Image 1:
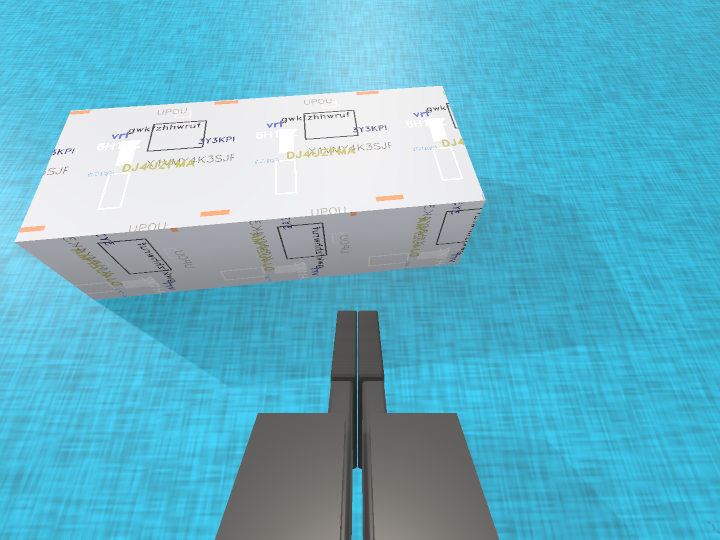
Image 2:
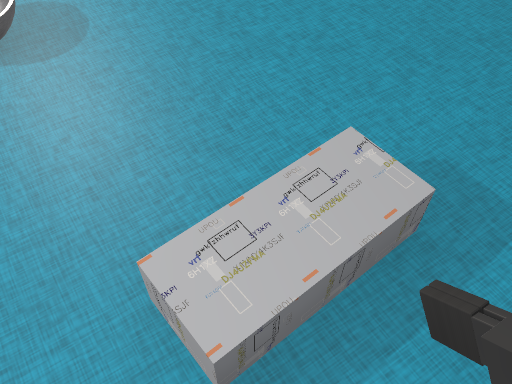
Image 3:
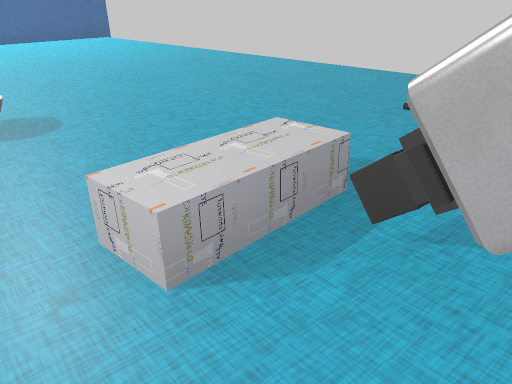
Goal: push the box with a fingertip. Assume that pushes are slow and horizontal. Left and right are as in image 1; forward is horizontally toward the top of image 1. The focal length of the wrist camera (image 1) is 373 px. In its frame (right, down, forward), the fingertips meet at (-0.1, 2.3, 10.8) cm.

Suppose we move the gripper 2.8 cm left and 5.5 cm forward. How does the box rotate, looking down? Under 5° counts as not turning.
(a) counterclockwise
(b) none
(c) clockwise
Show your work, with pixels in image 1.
The push goes from (357, 350) to (281, 204).
In image 1, it goes mostly up.
The center of mass is at (272, 190). Projected to the push's height, it's at (270, 182).
The push's line passes through the center of mass.
Pushing up, through the center of mass, slides it with almost no turn.
Answer: b

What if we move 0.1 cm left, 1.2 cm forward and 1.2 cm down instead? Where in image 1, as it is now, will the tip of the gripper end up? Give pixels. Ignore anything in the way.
(353, 326)

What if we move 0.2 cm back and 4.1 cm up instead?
(357, 293)

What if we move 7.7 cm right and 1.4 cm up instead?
(655, 334)
